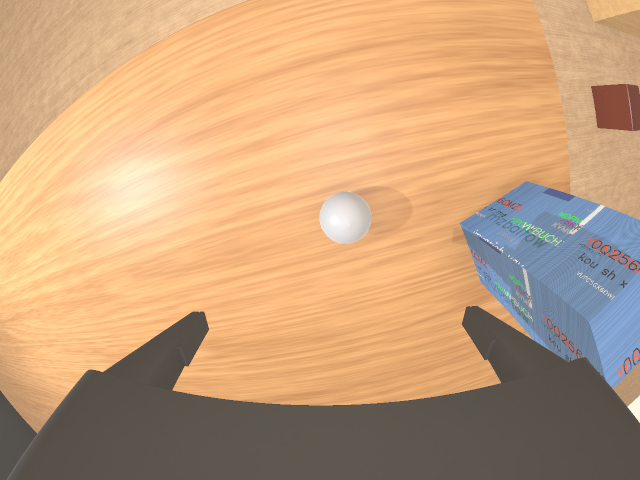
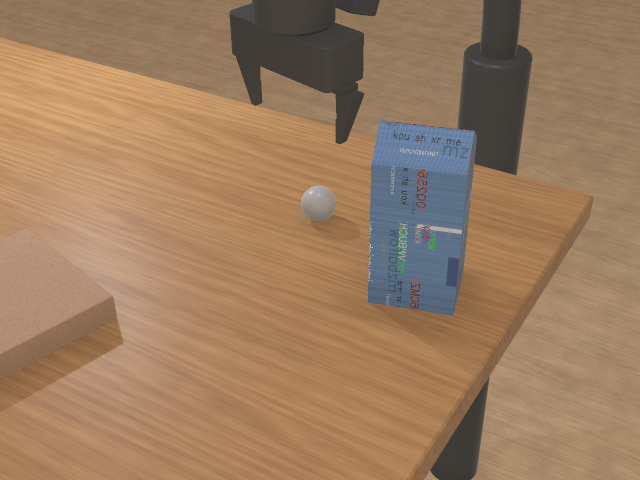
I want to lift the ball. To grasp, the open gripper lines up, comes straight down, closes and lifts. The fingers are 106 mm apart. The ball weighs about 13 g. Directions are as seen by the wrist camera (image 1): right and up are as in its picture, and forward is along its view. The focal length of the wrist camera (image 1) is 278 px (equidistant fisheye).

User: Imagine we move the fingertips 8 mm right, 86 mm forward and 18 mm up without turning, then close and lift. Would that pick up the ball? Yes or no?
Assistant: No
